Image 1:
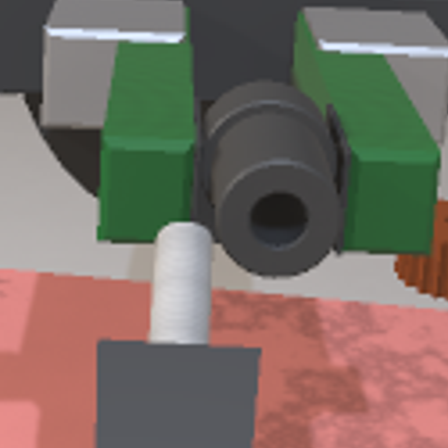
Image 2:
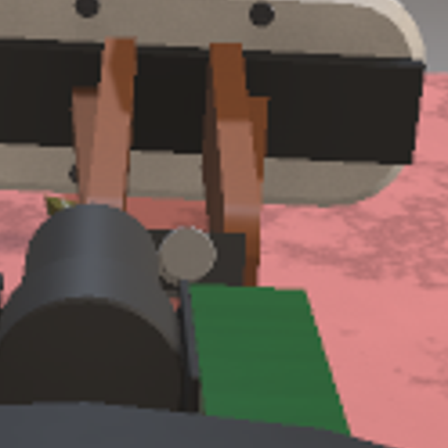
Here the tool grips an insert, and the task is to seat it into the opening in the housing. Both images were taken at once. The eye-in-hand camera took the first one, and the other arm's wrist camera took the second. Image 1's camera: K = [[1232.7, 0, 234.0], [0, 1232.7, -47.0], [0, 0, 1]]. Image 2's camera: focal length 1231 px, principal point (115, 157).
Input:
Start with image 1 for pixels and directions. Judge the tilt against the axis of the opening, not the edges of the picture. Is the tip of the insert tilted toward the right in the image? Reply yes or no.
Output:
yes

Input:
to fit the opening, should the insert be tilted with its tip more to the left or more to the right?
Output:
left

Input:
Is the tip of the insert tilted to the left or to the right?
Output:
The tip is tilted to the right.

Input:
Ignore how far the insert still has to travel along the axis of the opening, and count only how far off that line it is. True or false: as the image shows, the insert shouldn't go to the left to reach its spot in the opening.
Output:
True

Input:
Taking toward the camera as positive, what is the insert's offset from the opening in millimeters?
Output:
1.1 mm

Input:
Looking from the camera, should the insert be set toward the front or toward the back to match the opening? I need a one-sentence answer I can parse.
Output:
It should be set toward the back.

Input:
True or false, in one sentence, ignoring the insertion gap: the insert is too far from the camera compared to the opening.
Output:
False, it is not too far from the camera.

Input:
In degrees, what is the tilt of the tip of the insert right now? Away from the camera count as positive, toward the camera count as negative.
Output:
-28°
